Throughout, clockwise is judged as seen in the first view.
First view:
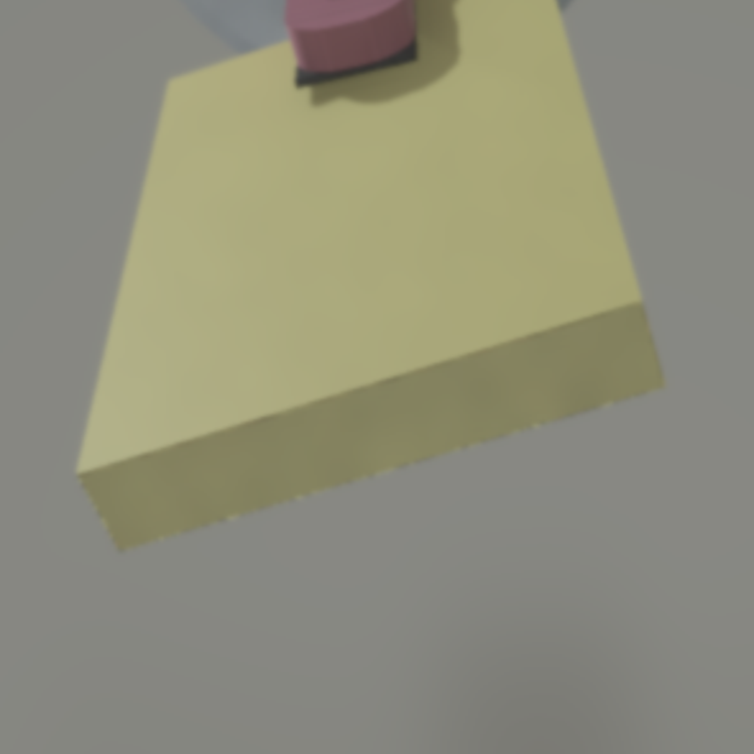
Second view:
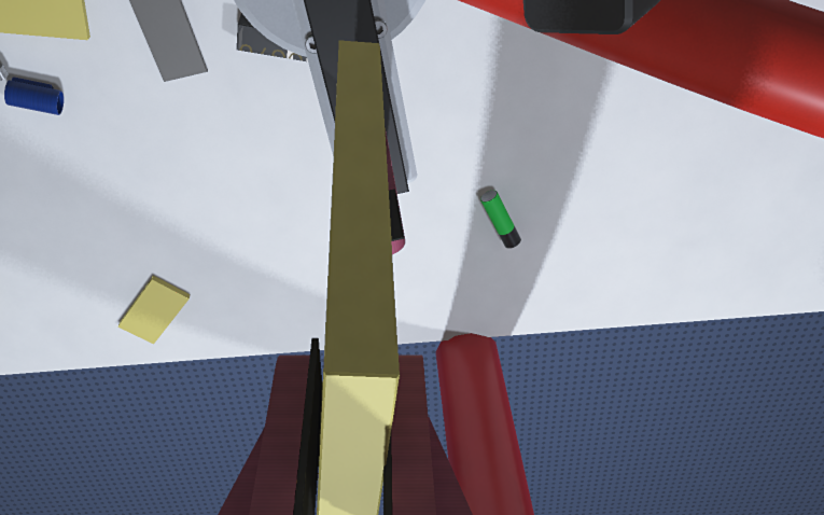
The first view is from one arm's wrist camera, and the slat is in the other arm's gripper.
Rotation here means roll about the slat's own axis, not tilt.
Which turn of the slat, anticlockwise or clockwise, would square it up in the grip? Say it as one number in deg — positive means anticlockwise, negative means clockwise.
-5
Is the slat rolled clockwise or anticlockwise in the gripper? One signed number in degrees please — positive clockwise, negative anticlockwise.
-5
